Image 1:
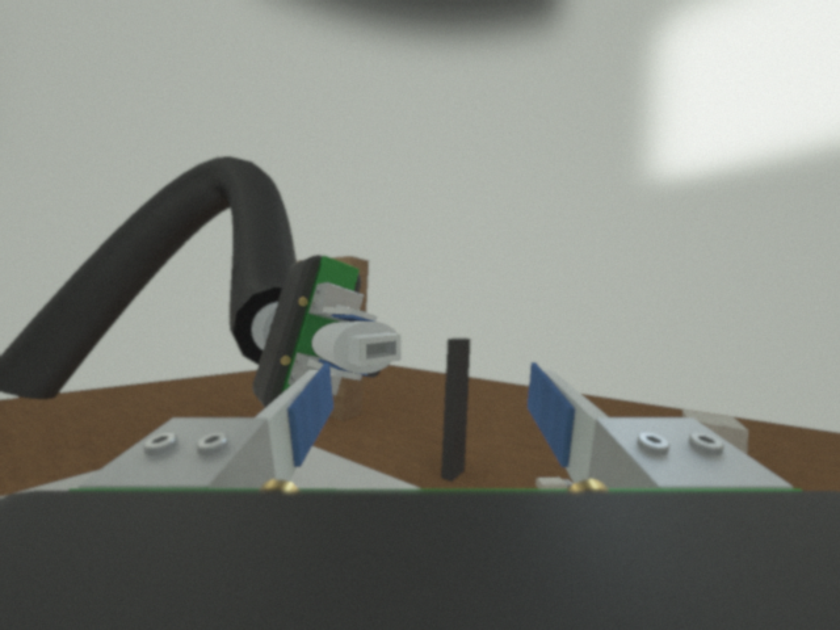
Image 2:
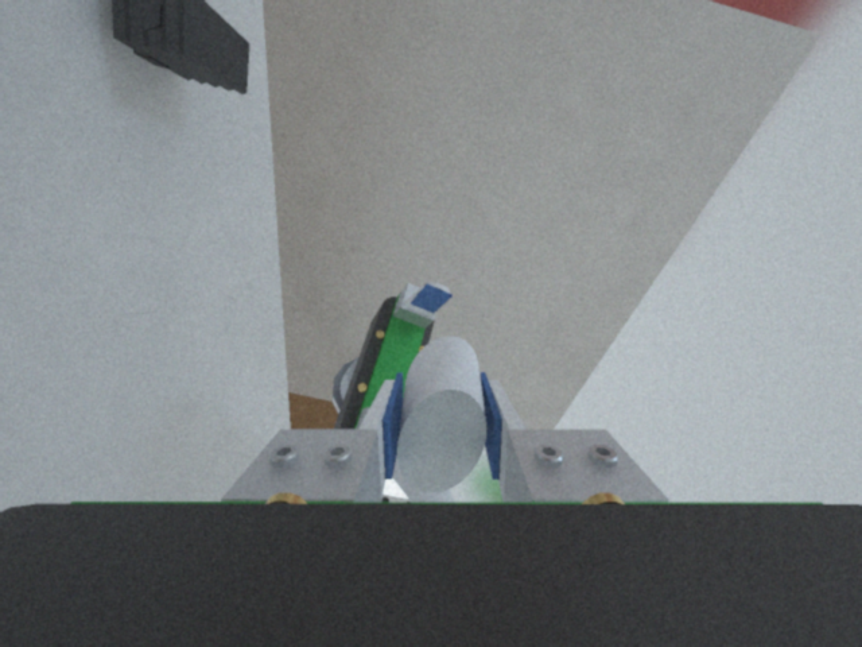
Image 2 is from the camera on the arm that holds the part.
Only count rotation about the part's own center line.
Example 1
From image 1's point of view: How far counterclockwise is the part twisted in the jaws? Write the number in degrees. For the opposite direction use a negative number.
18

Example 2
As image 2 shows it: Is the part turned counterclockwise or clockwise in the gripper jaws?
clockwise
